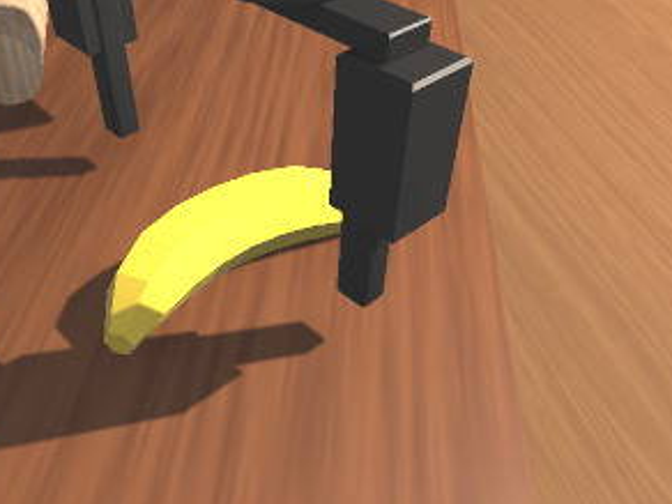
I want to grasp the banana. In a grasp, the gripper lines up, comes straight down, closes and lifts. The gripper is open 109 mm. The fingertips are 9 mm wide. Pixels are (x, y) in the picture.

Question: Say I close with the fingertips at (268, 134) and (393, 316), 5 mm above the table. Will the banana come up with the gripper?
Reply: Yes
